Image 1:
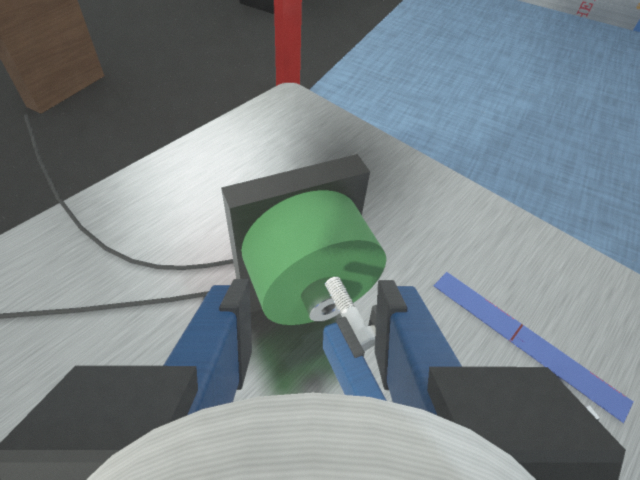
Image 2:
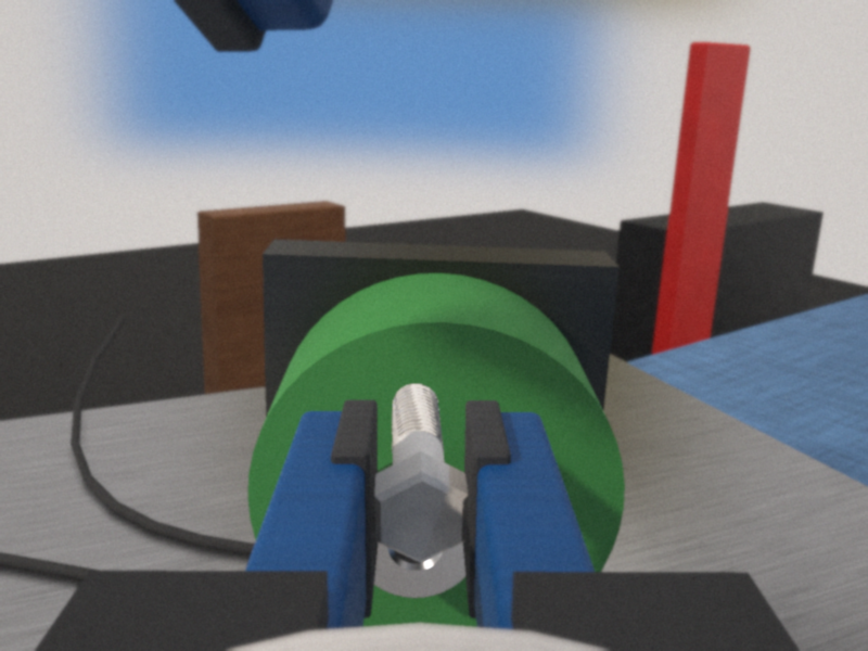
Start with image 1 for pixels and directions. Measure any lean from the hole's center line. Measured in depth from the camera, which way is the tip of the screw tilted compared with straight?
Toward the camera

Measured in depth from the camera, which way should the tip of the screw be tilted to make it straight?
Away from the camera

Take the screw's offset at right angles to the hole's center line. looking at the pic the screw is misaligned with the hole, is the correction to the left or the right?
to the left

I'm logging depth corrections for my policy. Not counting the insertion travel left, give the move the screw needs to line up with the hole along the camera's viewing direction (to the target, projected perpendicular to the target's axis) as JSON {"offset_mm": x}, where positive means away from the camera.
{"offset_mm": 27.2}

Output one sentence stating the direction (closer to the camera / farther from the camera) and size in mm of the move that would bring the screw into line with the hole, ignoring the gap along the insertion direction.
Move it 27.2 mm farther from the camera.
